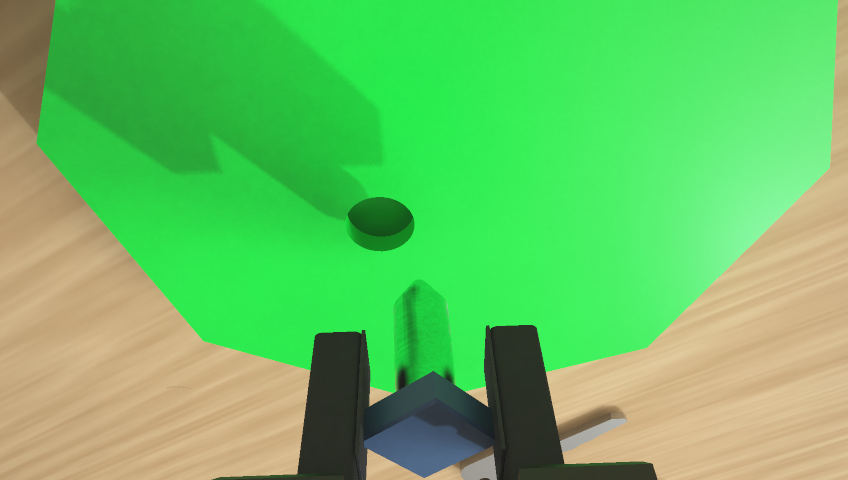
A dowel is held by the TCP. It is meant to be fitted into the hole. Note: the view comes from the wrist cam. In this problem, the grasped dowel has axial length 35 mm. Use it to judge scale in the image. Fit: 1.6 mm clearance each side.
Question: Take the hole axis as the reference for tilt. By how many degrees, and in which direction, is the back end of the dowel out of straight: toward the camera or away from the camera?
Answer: 3°, away from the camera

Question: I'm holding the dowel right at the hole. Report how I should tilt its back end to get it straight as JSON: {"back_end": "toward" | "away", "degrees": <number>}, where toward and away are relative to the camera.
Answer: {"back_end": "toward", "degrees": 3}

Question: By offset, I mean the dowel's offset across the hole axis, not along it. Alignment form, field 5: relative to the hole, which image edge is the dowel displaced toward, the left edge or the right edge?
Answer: Right edge

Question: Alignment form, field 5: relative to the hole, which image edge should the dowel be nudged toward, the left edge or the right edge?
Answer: Left edge

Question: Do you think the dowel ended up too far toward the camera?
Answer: No

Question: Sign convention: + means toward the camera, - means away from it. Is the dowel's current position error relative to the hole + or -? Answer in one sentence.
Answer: The error is -.
